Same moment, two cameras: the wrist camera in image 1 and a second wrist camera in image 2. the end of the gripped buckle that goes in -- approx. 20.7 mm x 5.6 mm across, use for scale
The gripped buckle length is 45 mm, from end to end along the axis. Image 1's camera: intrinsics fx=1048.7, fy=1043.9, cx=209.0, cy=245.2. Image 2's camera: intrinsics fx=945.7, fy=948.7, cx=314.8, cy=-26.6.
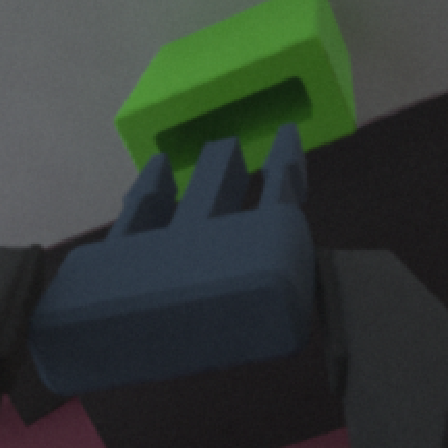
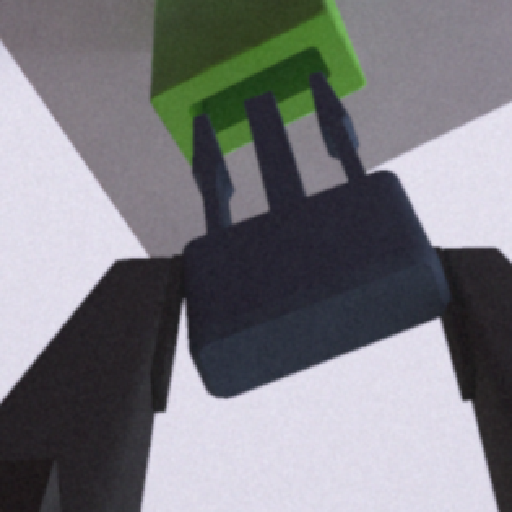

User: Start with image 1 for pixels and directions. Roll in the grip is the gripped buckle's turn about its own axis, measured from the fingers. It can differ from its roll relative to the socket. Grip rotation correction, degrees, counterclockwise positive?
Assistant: -17°
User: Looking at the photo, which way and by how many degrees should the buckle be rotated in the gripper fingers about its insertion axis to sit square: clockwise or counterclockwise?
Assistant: clockwise, 17°
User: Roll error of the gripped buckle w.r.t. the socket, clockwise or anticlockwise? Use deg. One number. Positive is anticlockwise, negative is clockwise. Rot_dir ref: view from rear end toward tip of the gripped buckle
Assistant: -8
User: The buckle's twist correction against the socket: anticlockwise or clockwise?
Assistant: The twist correction is anticlockwise.
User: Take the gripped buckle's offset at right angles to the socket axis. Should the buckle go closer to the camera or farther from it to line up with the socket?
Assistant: Closer
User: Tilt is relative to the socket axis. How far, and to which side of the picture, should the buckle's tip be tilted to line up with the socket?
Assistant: 2° to the left
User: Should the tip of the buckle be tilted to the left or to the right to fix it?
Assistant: The tip should be tilted to the left.
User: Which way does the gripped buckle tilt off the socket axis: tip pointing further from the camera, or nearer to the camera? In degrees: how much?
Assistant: 3 degrees nearer
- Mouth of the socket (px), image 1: (233, 125)
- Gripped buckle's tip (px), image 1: (228, 159)
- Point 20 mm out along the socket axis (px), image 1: (219, 175)
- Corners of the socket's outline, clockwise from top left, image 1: (151, 134), (299, 73), (317, 116), (170, 174)
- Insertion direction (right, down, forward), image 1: [0.10, -0.39, 0.91]
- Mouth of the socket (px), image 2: (259, 92)
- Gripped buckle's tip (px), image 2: (263, 111)
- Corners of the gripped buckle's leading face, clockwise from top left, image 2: (192, 117), (321, 70), (333, 105), (206, 151)
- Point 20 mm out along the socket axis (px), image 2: (271, 167)
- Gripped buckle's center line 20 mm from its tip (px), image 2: (285, 188)
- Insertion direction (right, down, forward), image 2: [-0.13, -0.36, 0.92]
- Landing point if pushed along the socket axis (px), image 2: (258, 81)
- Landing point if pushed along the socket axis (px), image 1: (233, 138)
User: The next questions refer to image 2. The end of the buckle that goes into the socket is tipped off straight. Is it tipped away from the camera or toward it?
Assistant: away
